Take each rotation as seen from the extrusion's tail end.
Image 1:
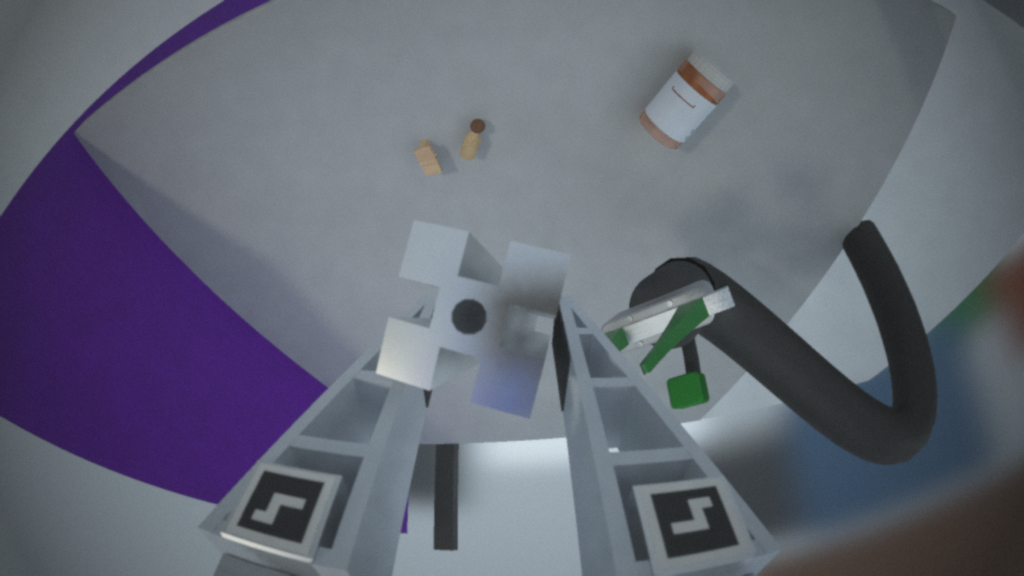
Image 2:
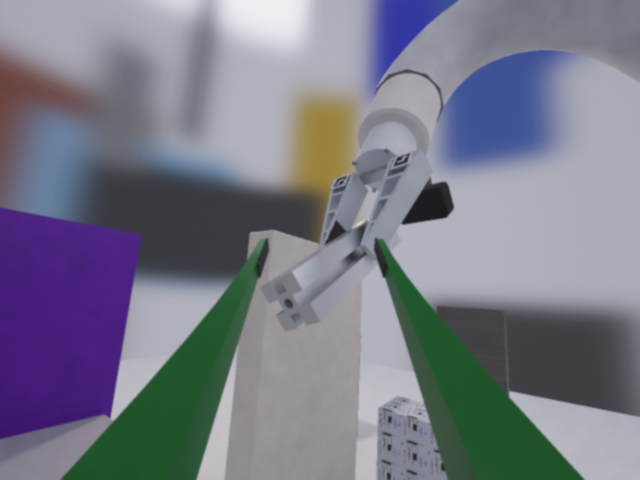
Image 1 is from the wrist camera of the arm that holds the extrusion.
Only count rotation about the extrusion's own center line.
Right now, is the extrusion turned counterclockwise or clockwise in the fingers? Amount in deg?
13 degrees clockwise
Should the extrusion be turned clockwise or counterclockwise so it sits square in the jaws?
Counterclockwise
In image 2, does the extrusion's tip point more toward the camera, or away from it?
Toward
